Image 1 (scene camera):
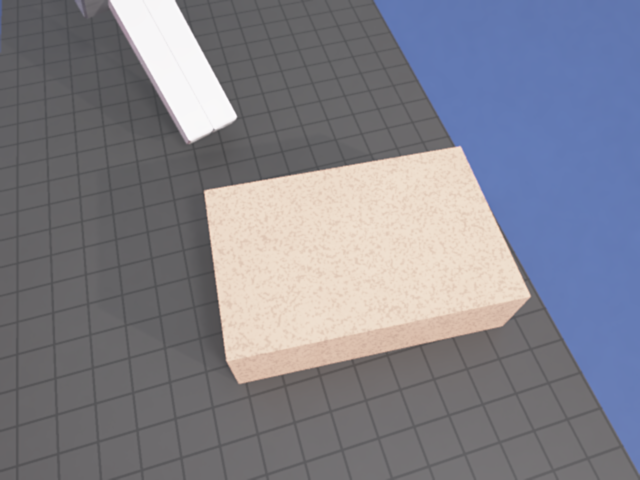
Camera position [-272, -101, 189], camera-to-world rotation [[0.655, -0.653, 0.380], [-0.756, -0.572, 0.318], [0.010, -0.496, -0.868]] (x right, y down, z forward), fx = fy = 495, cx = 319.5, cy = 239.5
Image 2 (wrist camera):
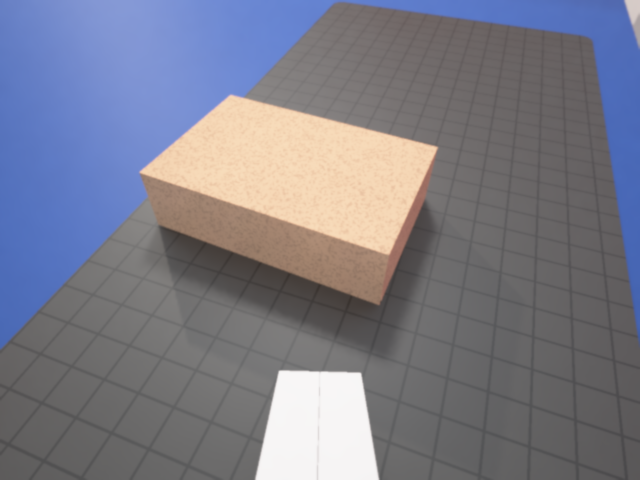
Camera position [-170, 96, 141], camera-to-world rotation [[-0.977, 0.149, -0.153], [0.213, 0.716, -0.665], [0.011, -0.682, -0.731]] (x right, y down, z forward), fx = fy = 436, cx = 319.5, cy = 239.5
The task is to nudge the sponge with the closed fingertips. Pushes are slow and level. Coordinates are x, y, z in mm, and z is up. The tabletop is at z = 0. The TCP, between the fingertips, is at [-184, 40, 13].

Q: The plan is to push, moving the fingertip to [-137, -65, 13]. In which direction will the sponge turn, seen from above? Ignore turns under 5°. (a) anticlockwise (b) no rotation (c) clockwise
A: c

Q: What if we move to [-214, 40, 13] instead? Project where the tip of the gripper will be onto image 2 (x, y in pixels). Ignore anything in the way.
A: [411, 369]

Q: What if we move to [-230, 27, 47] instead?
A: [467, 258]
